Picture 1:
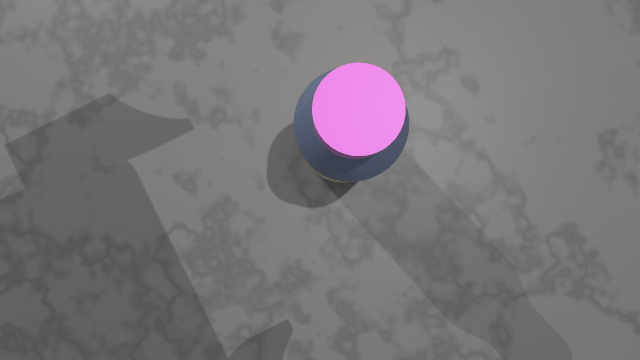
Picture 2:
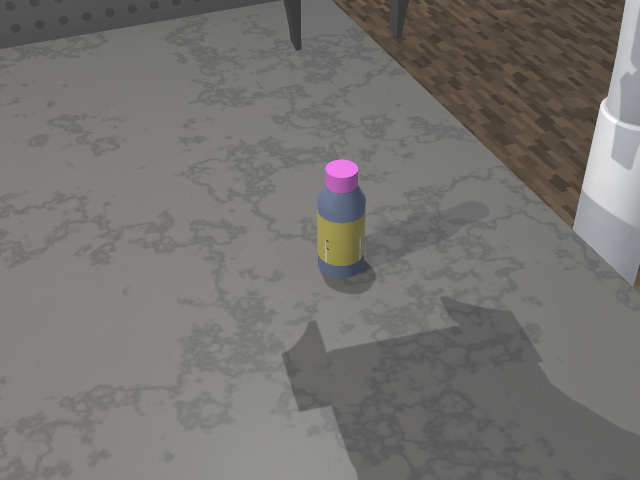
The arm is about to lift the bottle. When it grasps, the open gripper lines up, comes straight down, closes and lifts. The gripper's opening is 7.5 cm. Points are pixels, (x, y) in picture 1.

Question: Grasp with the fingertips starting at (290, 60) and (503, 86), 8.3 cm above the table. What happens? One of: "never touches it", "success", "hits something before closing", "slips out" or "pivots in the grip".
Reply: slips out
